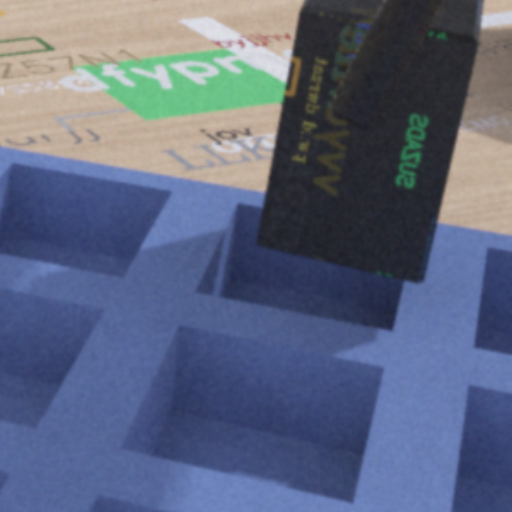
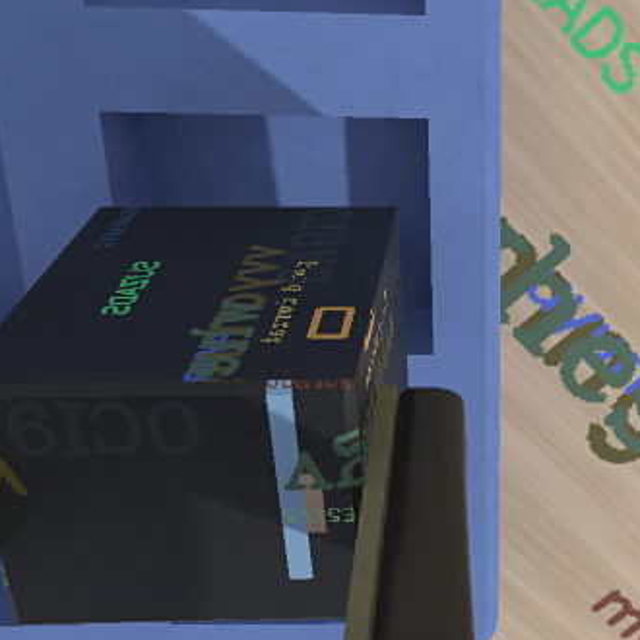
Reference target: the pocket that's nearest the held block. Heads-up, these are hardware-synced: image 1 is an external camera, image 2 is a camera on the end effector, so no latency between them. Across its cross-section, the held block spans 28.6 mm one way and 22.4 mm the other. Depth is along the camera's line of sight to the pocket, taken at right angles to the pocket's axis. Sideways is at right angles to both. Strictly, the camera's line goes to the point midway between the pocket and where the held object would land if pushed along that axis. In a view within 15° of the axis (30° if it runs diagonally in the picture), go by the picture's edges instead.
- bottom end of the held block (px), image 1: [348, 225]
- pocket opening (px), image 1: [309, 262]
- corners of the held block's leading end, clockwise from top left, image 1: [288, 174], [429, 205], [417, 283], [261, 247]
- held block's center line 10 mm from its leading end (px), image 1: [361, 162]
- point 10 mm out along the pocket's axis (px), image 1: [317, 199]
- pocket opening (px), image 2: [275, 239]
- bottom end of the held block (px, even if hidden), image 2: [264, 306]
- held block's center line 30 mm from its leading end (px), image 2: [192, 471]
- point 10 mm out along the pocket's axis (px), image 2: [256, 273]
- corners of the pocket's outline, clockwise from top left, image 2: [99, 111], [428, 118], [433, 354], [132, 352]
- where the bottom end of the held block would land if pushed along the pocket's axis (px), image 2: [276, 281]
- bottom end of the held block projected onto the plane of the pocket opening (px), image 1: [342, 269]
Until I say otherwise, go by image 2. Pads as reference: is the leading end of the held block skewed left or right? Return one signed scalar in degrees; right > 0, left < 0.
0
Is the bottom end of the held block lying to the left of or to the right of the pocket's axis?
right
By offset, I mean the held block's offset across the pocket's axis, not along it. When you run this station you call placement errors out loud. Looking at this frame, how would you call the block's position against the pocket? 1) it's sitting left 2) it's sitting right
2
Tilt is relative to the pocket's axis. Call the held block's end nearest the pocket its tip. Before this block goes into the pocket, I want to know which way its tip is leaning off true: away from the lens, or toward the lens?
Toward the lens
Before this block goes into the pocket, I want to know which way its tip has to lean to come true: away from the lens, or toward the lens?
Away from the lens
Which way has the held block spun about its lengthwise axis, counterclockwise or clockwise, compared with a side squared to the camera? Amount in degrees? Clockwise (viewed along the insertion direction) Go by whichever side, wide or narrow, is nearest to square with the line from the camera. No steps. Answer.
counterclockwise, 26°
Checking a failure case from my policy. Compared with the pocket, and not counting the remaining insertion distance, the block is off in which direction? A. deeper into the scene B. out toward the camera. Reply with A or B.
A
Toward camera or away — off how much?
4.2 mm away from the camera.
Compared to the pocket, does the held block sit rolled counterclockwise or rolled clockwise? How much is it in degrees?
counterclockwise, 1°
